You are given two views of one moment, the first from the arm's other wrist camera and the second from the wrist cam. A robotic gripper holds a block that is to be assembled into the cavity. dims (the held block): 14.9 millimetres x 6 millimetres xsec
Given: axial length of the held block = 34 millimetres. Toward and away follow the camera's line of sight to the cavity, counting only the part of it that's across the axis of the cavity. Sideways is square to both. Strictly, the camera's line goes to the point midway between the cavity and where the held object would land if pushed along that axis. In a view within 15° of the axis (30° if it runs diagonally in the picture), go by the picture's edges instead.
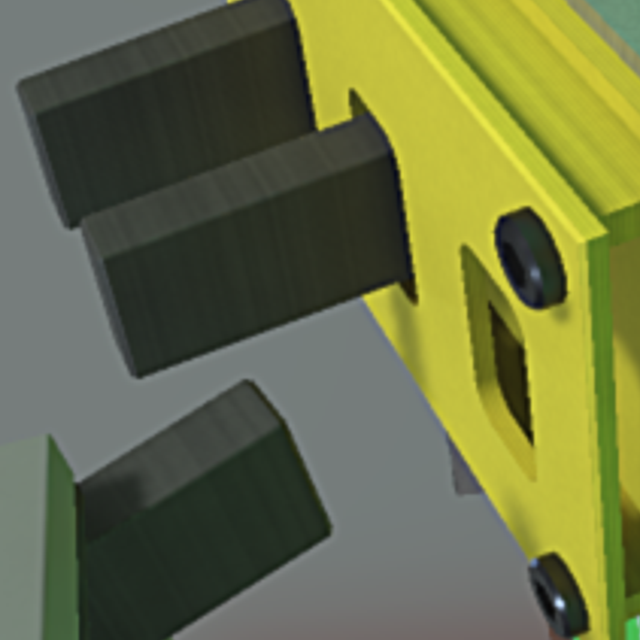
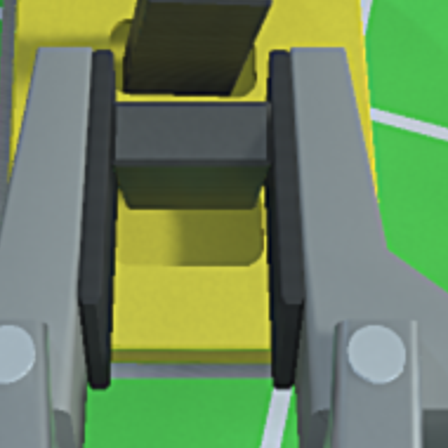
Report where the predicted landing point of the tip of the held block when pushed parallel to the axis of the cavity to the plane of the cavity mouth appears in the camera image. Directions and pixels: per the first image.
(499, 378)
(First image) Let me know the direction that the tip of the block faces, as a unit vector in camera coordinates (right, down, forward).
[0.85, -0.53, 0.04]
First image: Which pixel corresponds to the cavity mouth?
(498, 364)
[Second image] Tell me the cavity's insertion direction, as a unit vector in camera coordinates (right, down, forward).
[-0.13, 0.48, 0.87]
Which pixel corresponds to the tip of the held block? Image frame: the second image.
(191, 183)
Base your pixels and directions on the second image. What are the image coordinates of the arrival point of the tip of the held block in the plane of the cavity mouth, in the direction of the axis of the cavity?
(173, 222)
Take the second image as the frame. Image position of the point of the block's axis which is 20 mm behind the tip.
(191, 156)
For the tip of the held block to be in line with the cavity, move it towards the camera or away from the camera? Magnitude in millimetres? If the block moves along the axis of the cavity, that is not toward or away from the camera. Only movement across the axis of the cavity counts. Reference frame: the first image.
1.2 mm towards
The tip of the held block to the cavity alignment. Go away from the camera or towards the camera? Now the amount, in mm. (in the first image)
1.2 mm towards
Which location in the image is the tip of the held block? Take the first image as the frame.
(294, 455)
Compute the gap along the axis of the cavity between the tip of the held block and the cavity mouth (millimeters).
16.9
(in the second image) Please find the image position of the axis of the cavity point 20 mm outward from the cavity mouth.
(208, 176)
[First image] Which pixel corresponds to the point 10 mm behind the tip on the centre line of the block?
(184, 524)
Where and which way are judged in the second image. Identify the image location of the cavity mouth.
(186, 222)
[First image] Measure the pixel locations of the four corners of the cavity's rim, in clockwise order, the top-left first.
(456, 228), (522, 318), (539, 496), (478, 404)
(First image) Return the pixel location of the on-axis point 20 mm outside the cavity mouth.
(253, 456)
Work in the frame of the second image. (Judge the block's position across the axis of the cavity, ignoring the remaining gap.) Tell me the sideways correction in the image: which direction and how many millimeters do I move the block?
Right, 1.5 mm
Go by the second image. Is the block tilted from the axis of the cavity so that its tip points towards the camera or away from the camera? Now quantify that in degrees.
11.0° away
